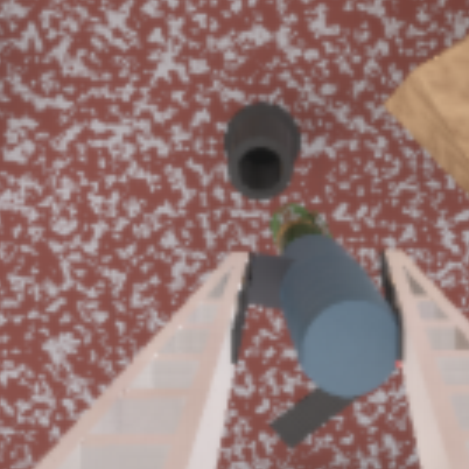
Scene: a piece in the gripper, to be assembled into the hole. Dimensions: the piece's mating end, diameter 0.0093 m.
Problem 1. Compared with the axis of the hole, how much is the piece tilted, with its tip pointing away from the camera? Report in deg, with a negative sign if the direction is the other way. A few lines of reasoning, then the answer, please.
Tip at x=291, y=224
50 mm back along its center line: x=331, y=307
If it were straight, that would be at x=295, y=335
The difference has a component of 26.8 px towards the camera
At about 5.94 px/mm, that's 26.8 / 5.94 = 4.5 mm
Its rear end leans asin(4.5 / 50) = 5° that way, so its tip points away from the camera
=> +5

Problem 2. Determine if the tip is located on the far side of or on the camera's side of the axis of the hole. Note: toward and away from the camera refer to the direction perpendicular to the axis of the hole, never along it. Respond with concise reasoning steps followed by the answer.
Tip at x=291, y=224, hole at x=260, y=169
Gap along the axis ≈ 0.8 mm
Pushed straight in, it lands at x=291, y=223
Its miss has a component of 53.8 px away from the camera
Scale that way ≈ 4.57 px/mm
Offset = 53.8 / 4.57 = 11.8 mm
=> far side

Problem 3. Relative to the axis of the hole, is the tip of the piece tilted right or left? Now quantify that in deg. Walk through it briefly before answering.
Tip at x=291, y=224
50 mm back along its center line: x=331, y=307
If it were straight, that would be at x=295, y=335
The difference has a component of 36.2 px right
At about 6.41 px/mm, that's 36.2 / 6.41 = 5.6 mm
Its rear end leans asin(5.6 / 50) = 6° that way, so its tip points left
=> 6° left

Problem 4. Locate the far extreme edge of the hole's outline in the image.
x=260, y=191

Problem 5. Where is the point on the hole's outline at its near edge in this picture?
x=260, y=146

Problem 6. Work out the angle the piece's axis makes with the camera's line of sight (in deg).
17

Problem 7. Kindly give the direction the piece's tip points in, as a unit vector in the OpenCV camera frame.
[-0.17, -0.12, 0.98]

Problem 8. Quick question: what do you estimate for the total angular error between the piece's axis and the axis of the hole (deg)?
8
